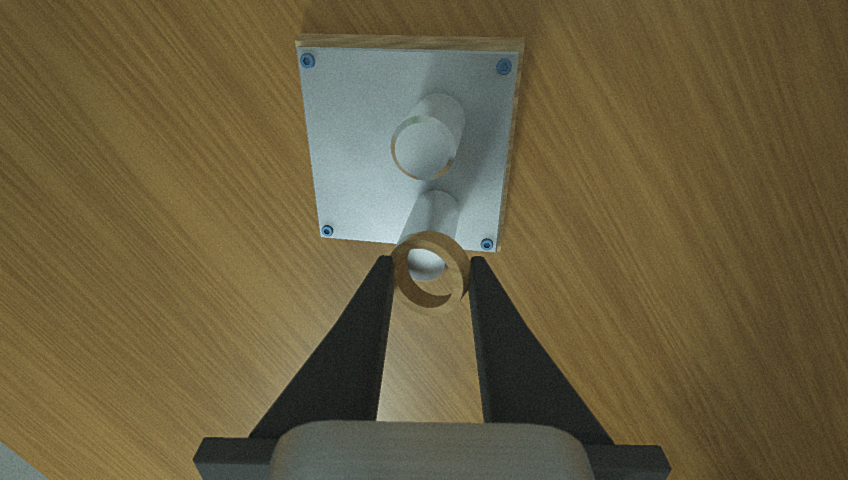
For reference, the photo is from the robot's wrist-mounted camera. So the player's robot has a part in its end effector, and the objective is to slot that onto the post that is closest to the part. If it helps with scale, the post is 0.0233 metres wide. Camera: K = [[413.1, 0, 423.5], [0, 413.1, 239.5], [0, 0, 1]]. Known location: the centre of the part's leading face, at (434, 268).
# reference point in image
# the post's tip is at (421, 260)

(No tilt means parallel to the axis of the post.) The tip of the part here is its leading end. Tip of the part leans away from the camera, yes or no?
Yes
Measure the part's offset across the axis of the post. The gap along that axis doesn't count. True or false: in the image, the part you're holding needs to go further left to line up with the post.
True
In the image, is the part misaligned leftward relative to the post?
No
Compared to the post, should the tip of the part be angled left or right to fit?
Left.
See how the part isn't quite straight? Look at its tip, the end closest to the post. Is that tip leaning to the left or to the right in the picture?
Right
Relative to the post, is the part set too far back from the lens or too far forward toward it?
Too far forward toward the lens, 1.4 mm.
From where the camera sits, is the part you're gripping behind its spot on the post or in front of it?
In front
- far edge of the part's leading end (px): (424, 299)
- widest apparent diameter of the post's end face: 48 px
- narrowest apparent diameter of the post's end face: 40 px
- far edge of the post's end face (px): (416, 279)
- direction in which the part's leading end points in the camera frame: [0.43, -0.34, 0.84]
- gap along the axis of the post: 4.7 mm
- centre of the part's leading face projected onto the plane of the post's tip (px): (436, 261)
